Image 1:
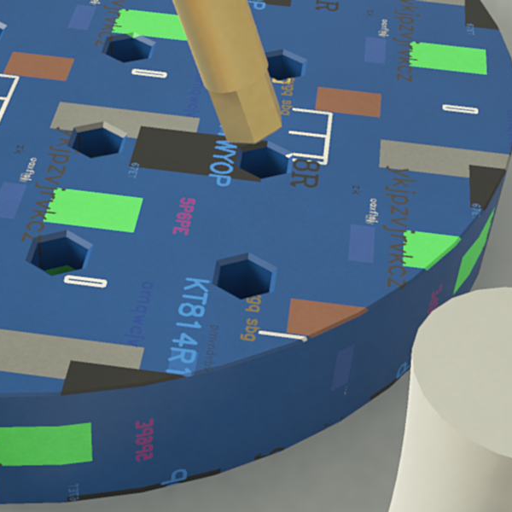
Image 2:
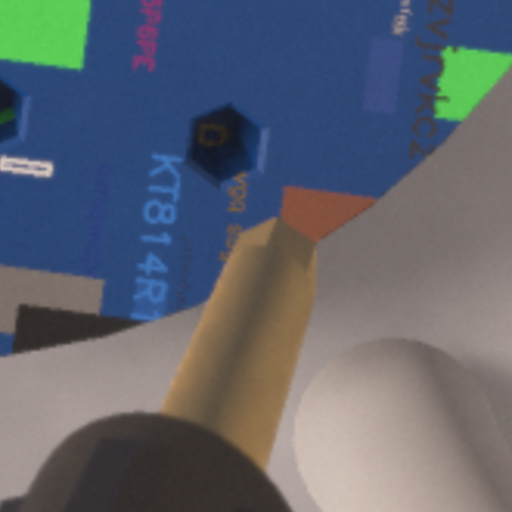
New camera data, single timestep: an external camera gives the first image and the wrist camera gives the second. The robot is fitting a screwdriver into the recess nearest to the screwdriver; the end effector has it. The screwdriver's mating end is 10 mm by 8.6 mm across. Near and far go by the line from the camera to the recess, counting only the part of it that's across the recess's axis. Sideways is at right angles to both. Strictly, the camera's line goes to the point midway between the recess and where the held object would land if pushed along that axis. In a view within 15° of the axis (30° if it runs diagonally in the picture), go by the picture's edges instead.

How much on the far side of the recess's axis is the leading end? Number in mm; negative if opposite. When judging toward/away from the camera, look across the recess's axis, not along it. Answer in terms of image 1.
-1.1

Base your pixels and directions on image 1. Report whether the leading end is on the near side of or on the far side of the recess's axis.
near side

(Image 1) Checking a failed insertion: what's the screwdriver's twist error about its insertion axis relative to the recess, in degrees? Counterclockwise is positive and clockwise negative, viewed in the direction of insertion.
8°

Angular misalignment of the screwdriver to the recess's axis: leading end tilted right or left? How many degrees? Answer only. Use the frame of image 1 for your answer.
21° right

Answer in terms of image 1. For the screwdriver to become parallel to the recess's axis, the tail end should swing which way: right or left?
right

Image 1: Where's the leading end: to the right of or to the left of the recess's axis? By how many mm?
0.5 mm left

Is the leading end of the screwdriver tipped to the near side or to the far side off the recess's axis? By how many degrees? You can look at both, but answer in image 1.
2° to the near side

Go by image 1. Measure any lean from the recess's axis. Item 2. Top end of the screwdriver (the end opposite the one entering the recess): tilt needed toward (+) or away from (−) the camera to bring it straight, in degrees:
2°

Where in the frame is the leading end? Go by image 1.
(255, 128)

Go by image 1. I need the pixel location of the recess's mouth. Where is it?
(244, 275)

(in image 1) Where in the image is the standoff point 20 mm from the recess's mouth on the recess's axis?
(253, 184)

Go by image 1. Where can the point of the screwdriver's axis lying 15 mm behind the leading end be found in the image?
(225, 44)

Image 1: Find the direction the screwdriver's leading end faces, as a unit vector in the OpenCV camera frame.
[0.31, 0.71, 0.63]

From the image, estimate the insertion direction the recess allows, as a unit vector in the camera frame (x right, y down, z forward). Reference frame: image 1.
[-0.05, 0.71, 0.71]

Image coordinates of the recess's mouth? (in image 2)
(227, 146)

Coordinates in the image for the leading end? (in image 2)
(278, 259)

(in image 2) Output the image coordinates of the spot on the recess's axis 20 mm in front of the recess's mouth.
(260, 208)

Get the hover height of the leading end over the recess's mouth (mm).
31.6

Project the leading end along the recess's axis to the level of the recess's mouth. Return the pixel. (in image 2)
(223, 153)

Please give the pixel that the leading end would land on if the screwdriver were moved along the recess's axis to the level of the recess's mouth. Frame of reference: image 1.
(241, 279)

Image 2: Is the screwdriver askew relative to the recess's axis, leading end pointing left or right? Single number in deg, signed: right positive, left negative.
16
